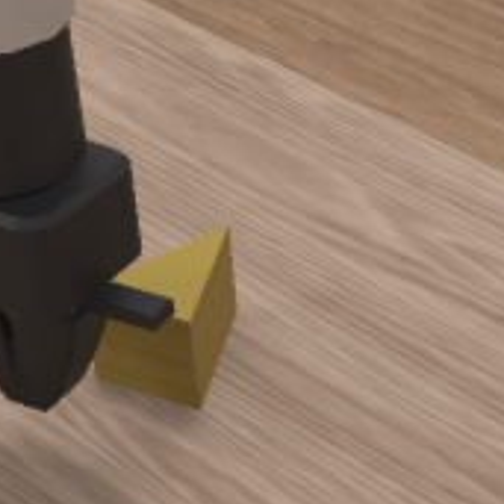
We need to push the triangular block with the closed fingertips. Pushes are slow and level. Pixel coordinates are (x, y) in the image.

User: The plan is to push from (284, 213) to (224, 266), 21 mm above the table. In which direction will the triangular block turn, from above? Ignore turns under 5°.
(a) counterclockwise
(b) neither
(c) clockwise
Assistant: b
